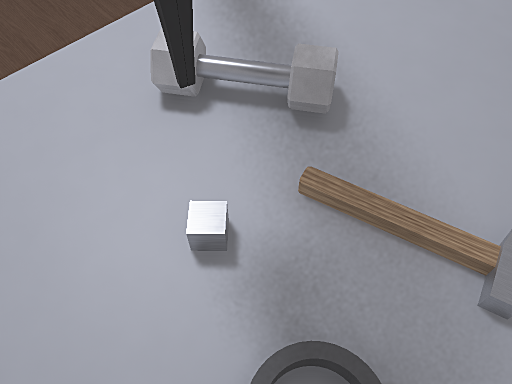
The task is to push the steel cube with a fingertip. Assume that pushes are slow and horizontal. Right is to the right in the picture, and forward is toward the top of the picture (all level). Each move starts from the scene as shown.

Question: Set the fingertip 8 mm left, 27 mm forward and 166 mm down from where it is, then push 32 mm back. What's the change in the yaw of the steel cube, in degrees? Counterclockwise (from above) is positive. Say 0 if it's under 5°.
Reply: 30

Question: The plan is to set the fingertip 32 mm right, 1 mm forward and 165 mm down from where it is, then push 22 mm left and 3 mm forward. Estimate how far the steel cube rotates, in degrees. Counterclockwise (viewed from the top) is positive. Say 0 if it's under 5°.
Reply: 24

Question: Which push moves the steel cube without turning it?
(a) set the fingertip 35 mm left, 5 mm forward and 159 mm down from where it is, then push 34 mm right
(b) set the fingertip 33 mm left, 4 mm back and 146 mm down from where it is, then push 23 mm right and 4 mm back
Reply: (b)

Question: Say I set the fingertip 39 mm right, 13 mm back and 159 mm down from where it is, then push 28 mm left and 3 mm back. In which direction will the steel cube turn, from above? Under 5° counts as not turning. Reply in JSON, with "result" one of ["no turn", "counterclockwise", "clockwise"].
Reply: {"result": "clockwise"}

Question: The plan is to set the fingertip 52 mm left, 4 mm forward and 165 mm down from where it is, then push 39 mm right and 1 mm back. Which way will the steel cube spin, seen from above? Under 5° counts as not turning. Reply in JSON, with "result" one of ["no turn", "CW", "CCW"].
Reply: {"result": "CW"}

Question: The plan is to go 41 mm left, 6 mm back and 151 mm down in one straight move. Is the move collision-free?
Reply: Yes

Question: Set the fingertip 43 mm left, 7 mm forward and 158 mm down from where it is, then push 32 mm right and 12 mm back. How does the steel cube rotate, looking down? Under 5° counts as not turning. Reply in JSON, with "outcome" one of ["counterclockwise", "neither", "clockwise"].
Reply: {"outcome": "neither"}

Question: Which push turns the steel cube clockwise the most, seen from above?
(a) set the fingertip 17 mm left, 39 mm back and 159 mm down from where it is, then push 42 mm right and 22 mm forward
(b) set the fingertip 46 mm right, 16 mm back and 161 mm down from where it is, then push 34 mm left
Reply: (b)
